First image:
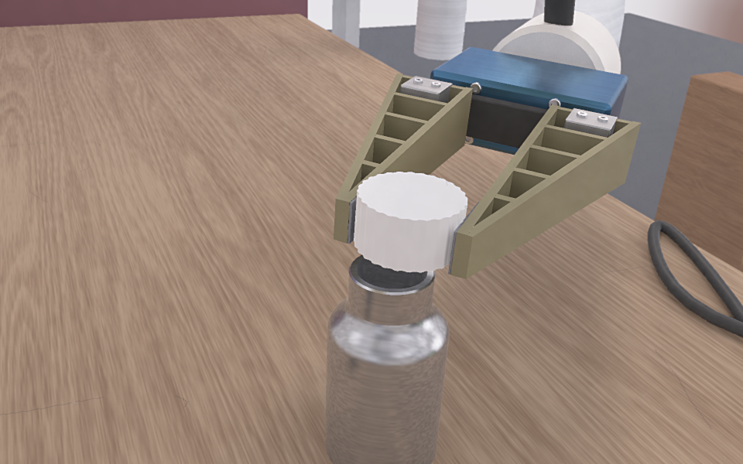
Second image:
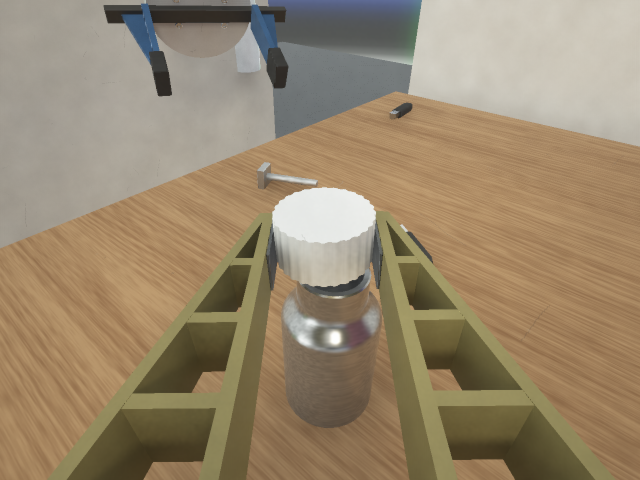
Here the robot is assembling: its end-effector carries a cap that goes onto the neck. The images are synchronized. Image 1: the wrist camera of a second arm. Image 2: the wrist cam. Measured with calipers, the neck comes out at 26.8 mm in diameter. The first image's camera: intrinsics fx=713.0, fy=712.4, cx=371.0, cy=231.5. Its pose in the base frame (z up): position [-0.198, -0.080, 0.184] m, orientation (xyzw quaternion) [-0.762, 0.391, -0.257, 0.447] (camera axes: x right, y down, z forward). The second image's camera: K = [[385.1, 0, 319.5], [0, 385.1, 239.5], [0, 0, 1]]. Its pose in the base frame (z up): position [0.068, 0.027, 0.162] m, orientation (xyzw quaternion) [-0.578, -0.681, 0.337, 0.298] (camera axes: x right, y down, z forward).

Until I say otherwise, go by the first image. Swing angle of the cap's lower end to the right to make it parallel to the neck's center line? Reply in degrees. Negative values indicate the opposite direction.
+2
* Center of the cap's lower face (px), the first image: (406, 244)
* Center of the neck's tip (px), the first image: (391, 269)
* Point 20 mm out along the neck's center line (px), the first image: (395, 211)
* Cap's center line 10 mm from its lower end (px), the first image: (410, 214)
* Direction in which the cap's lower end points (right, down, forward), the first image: [-0.07, 0.87, 0.48]
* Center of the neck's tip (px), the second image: (333, 270)
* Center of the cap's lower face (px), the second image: (324, 254)
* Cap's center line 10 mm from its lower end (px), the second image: (324, 229)
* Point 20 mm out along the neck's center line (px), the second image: (336, 224)
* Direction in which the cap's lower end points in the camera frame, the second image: [0.02, 0.80, 0.59]
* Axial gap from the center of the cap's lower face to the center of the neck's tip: 9.1 mm
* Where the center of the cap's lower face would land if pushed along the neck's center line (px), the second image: (323, 274)
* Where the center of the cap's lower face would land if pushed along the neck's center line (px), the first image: (405, 269)
